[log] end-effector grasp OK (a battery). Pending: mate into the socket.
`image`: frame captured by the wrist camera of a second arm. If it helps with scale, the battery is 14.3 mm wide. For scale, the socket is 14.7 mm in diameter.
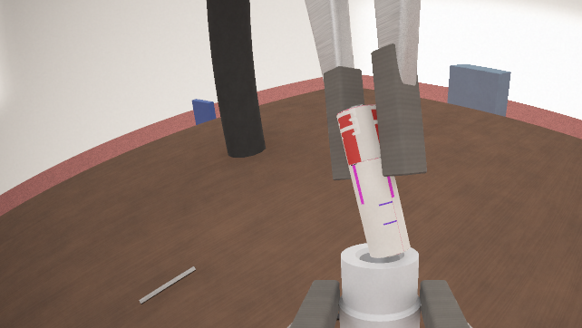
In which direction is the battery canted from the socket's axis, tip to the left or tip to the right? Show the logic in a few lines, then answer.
Tip at [390, 251]
50 mm back along its center line: [357, 110]
If it were straight, that would be at [391, 104]
The difference has a component of 34.7 px to the left
At about 3.04 px/mm, that's 34.7 / 3.04 = 11.4 mm
Its tail end leans asin(11.4 / 50) = 13° that way, so its tip points to the right
Answer: Right
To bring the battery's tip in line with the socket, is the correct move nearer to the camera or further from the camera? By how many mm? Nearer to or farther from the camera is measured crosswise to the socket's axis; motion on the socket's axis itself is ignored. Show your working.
Tip at [390, 251], socket at [379, 254]
Gap along the axis ≈ 2.2 mm
Pushed straight in, it lands at [390, 257]
Its miss has a component of 3.6 px nearer to the camera
Scale that way ≈ 0.96 px/mm
Offset = 3.6 / 0.96 = 3.8 mm
Answer: Further, 3.8 mm
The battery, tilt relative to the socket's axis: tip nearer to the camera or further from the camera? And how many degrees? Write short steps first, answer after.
If it were straight, the battery would be seen about 71° from end-on
It's seen about 76° from end-on
Its tail end leans 76 - 71 = 5° further from the camera, so its tip points nearer to the camera
Answer: Nearer, 5 deg
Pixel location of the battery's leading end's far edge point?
[390, 247]
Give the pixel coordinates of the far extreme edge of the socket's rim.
[380, 247]
